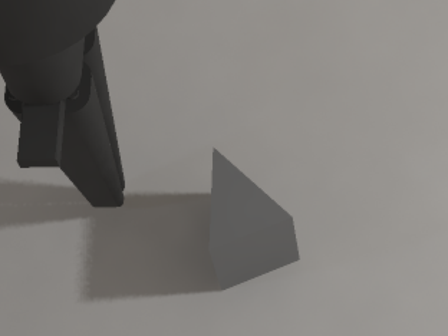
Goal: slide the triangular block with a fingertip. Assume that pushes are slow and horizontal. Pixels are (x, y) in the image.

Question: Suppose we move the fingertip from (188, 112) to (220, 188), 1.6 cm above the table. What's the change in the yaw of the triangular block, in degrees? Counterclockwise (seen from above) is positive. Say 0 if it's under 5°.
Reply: 0
